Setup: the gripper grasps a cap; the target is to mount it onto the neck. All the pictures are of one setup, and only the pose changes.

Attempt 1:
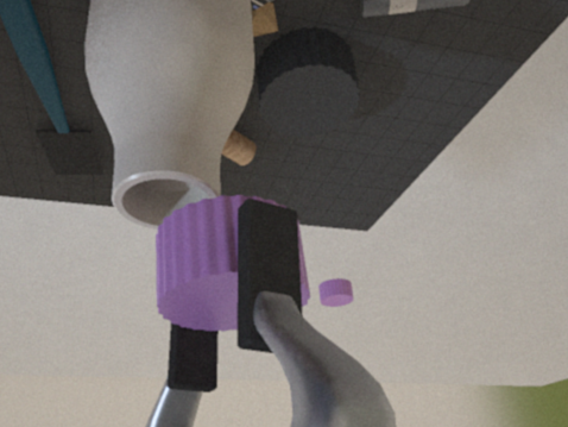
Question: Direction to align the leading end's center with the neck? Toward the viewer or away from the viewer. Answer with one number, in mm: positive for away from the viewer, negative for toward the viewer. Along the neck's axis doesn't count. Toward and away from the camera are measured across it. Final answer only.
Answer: 3.3

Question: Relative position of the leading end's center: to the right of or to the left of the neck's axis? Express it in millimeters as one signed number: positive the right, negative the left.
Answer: 14.2

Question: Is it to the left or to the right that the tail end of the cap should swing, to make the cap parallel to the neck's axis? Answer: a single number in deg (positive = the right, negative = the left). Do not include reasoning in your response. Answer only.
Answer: -3
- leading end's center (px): (228, 236)
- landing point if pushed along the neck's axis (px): (227, 197)

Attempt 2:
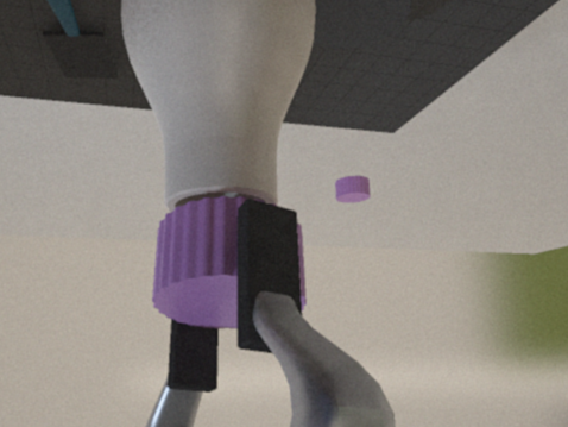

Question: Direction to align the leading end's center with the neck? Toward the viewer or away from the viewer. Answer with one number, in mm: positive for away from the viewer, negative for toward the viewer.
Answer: -0.9

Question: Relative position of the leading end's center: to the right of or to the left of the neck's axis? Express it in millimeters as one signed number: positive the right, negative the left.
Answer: 1.9

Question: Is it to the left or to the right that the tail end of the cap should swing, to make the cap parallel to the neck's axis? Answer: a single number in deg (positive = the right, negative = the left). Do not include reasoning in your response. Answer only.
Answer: 1
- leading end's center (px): (230, 235)
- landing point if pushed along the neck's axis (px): (229, 207)

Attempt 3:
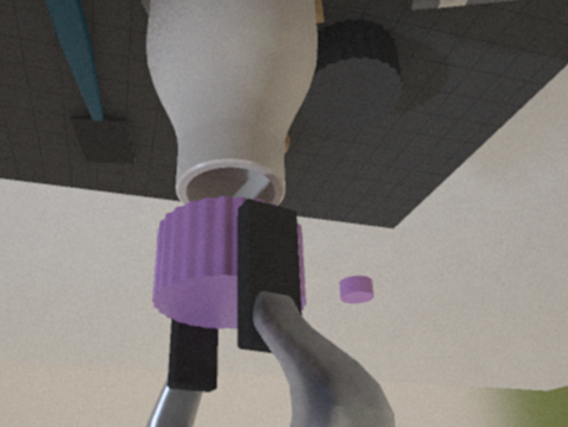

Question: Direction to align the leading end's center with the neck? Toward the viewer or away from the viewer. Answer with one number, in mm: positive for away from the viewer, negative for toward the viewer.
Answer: 0.0

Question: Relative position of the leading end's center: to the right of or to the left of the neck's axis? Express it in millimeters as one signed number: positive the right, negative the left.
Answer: 0.0

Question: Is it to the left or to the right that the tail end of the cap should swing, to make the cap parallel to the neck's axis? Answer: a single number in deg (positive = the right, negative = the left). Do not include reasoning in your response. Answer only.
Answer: 0
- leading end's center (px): (230, 235)
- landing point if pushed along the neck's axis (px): (230, 193)

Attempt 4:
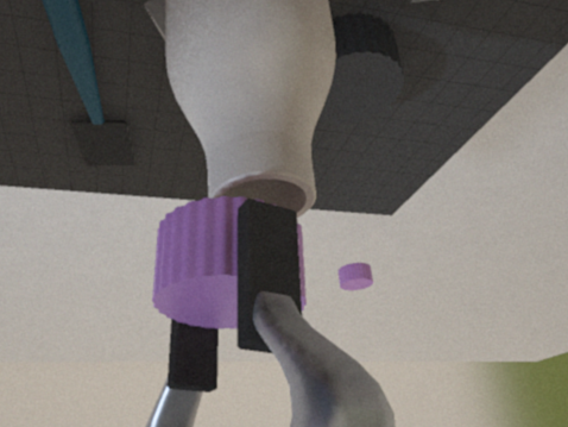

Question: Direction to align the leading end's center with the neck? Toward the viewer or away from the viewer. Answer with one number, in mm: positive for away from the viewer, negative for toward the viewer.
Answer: 3.2

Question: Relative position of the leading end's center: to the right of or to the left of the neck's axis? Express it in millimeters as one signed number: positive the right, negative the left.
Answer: -7.9

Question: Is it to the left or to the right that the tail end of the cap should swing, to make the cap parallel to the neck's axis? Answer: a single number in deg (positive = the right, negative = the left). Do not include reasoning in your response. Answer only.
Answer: 3
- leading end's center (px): (230, 235)
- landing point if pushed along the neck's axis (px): (228, 198)

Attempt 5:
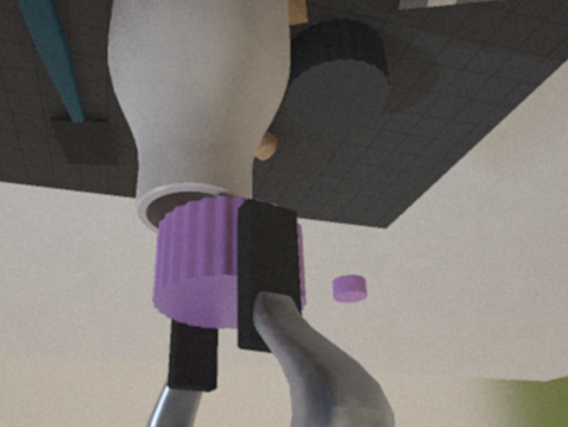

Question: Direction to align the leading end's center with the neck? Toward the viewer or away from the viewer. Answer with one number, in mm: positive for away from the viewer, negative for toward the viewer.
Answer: -3.5

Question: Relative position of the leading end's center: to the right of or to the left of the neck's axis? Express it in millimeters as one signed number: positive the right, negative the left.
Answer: 8.1

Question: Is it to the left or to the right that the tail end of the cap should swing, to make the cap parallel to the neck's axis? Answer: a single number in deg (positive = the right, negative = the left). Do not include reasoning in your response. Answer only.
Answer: 0
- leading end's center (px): (230, 235)
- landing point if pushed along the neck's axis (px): (230, 225)

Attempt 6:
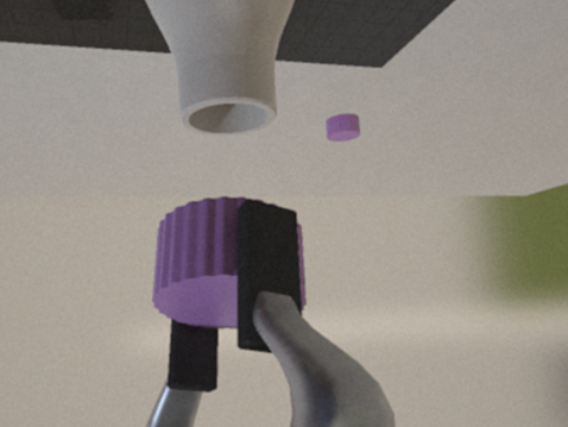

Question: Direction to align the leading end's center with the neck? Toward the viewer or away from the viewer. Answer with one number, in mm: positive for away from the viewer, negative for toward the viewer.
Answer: 15.8

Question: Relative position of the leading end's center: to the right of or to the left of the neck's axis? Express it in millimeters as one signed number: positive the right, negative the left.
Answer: -1.2

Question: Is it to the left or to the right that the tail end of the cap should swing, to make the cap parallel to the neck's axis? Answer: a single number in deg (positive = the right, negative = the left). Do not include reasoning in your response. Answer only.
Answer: 3
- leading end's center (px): (230, 235)
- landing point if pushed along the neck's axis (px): (222, 94)

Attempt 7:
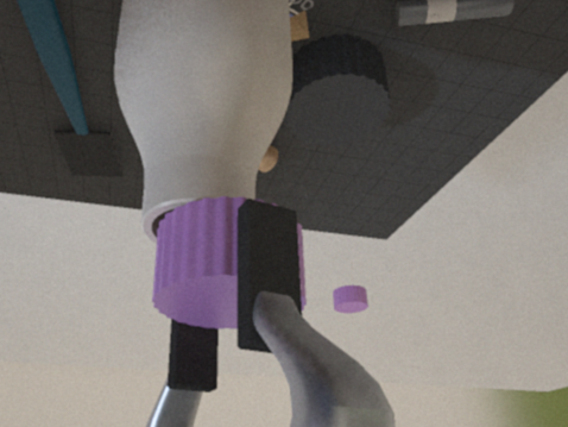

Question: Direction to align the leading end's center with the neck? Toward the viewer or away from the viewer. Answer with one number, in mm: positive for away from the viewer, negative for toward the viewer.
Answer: -0.4

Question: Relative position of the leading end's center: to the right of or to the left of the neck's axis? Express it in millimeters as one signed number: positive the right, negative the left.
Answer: 7.1

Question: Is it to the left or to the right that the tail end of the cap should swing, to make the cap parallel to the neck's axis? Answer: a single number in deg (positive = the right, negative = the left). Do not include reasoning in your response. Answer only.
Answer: 0
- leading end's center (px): (230, 235)
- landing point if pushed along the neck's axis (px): (230, 232)
